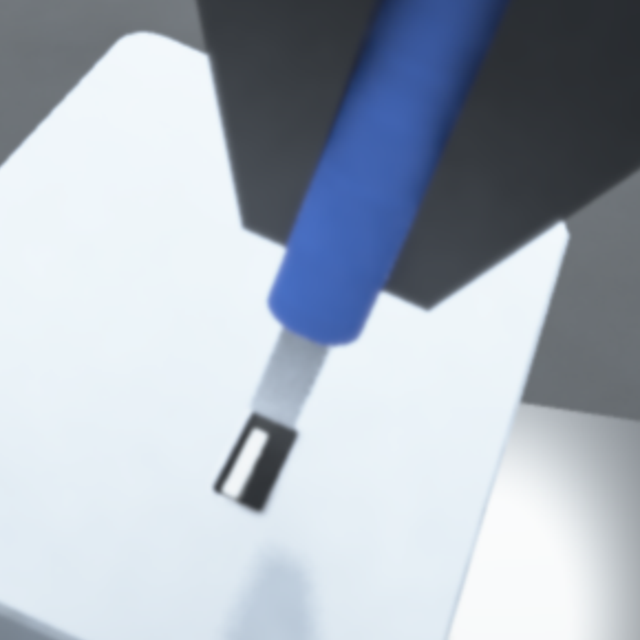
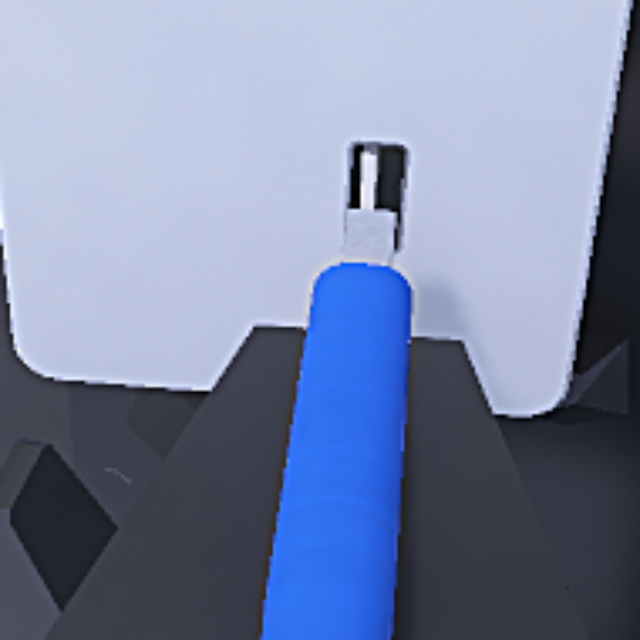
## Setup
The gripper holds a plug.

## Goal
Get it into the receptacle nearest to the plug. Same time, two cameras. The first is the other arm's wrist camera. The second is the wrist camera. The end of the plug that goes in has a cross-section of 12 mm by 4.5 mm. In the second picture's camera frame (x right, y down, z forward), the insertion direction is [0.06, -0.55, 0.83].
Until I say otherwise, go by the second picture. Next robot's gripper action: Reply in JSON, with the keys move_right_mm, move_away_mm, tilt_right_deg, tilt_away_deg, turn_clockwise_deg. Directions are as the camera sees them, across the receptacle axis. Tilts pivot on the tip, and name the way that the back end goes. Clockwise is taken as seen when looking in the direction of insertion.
{"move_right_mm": 0.0, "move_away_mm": 0.1, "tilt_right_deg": 0, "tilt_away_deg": 0, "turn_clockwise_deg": 0}
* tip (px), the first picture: (289, 381)
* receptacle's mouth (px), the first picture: (256, 460)
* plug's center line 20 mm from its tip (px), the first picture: (360, 213)
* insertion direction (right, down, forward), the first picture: [-0.32, 0.77, 0.56]
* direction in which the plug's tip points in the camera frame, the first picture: [-0.32, 0.77, 0.56]
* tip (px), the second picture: (368, 260)
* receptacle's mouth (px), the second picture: (375, 198)
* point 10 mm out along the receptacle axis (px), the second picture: (369, 258)
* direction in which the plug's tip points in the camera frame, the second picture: [0.06, -0.55, 0.83]
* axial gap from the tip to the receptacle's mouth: 10.4 mm
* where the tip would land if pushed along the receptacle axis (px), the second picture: (375, 198)
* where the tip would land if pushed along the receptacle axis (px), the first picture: (256, 459)
